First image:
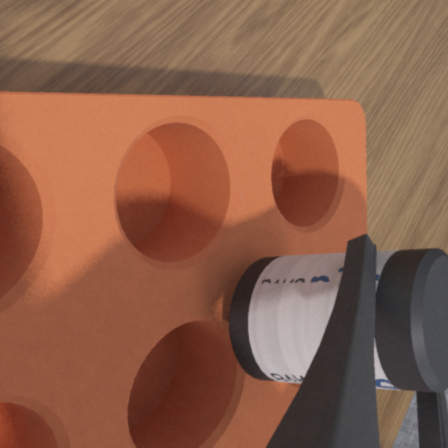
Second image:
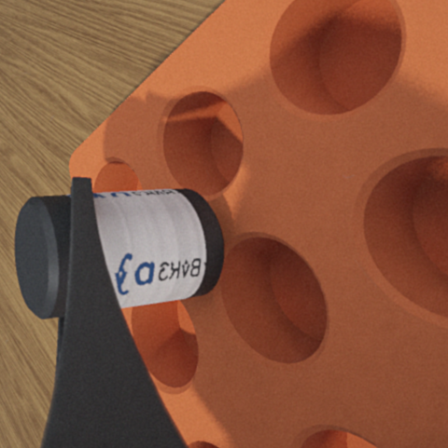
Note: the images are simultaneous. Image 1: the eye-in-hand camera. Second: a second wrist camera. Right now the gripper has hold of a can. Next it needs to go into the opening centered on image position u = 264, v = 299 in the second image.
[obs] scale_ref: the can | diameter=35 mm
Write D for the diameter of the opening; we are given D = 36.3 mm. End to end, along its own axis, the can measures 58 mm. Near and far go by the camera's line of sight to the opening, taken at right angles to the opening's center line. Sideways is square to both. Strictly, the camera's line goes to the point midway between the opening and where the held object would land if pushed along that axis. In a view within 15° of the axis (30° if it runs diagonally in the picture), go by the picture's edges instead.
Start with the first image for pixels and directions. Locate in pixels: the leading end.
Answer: (264, 316)
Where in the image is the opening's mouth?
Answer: (192, 390)
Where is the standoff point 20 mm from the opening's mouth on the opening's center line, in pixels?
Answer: (247, 409)
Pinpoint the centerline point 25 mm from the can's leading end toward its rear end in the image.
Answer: (336, 317)
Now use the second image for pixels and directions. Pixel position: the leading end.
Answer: (193, 240)
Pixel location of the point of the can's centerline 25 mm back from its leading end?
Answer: (127, 247)
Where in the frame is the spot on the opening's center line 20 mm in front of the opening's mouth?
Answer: (218, 312)
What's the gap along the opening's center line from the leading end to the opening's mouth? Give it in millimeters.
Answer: 4.6 mm
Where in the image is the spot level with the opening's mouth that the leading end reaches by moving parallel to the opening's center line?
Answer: (203, 239)
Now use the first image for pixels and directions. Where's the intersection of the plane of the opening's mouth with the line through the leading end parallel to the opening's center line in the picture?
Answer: (253, 314)
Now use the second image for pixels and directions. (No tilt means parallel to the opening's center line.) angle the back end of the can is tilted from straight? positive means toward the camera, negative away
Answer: -8.8°
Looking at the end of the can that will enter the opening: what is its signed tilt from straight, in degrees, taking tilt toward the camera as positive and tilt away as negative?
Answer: 8.8°
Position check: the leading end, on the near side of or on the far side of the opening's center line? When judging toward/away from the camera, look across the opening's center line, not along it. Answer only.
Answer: Far side
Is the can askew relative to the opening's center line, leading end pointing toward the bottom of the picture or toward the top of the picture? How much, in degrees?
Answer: Down, 3.6 deg
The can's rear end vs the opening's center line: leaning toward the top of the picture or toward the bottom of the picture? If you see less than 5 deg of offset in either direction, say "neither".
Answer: neither
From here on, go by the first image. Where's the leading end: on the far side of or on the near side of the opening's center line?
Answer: Far side
